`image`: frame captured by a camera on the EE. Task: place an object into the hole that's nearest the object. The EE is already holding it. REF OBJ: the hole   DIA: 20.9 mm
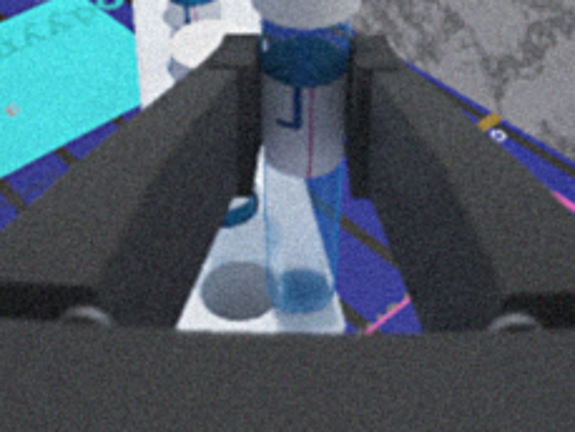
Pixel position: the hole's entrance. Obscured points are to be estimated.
(239, 287)
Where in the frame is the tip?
(300, 289)
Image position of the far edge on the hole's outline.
(239, 257)
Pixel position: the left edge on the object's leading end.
(269, 290)
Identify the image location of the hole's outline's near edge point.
(239, 319)
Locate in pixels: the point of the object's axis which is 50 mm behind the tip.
(303, 145)
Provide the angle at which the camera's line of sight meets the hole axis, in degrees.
39.4°
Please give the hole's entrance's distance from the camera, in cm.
23.4 cm
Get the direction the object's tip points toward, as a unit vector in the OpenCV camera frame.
[0.00, 0.78, 0.63]
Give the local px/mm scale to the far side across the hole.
2.9
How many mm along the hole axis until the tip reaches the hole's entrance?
1 mm
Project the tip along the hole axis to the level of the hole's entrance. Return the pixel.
(300, 292)
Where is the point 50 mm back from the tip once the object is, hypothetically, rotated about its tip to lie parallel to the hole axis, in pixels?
(303, 145)
